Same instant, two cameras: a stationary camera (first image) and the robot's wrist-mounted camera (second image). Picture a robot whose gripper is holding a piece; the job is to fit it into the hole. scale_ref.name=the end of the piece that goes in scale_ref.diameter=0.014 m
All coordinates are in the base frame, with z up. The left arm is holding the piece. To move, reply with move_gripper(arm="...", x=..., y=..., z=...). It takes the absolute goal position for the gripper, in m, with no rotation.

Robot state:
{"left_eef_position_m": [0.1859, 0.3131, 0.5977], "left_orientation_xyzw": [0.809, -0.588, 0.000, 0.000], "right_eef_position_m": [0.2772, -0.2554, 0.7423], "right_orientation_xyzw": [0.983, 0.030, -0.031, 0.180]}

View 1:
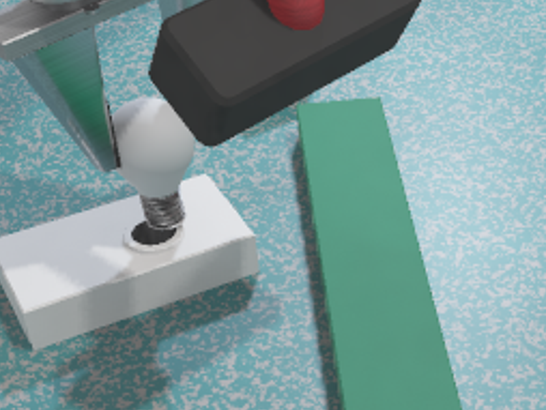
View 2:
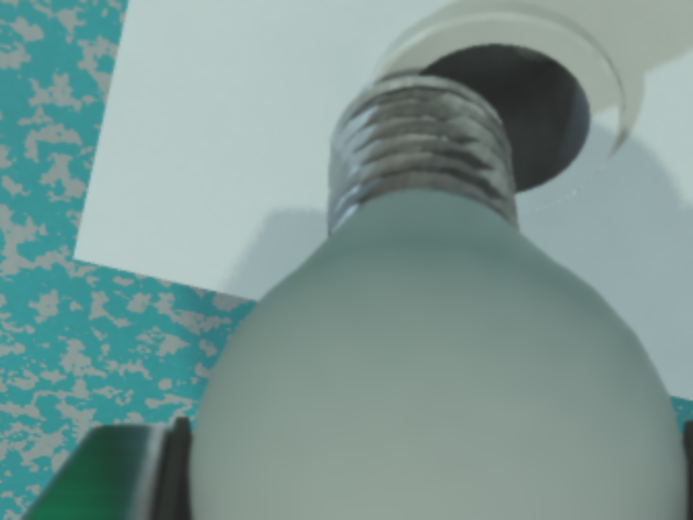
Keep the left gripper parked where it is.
move_gripper(arm="left", x=0.1859, y=0.3131, z=0.5977)
